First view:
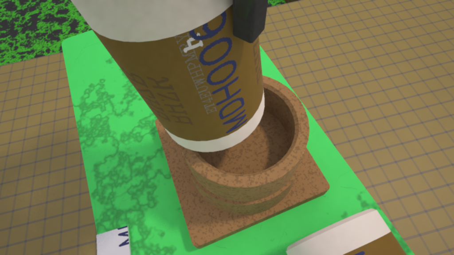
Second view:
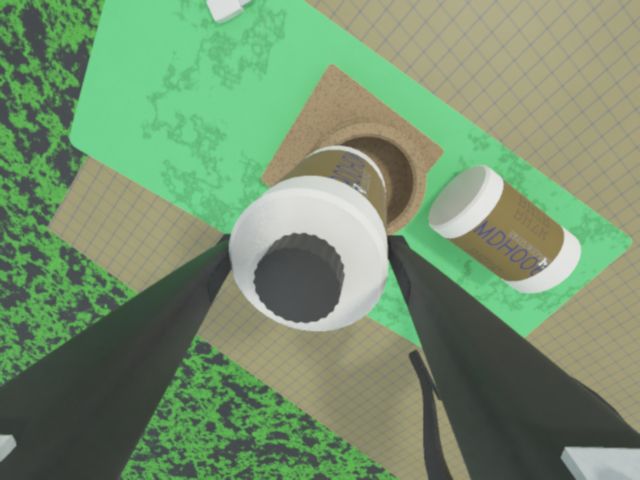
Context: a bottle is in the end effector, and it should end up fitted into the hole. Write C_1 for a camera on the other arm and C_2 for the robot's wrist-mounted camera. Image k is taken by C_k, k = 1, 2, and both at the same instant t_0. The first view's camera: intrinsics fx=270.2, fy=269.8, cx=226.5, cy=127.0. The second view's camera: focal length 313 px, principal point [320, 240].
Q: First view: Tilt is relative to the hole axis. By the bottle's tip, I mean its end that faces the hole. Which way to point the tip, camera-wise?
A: Away from the camera.
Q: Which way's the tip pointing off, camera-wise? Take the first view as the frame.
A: Toward the camera.
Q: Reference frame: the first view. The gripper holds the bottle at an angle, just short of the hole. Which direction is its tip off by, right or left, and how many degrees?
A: Right, 6 degrees
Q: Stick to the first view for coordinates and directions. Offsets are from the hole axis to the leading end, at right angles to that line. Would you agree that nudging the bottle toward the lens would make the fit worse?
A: No
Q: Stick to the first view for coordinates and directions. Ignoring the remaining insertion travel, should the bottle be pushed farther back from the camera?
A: No.
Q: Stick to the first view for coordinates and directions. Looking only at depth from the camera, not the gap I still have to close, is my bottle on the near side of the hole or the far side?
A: It's on the far side.
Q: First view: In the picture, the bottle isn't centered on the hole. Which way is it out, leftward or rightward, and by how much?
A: Leftward, 16 mm
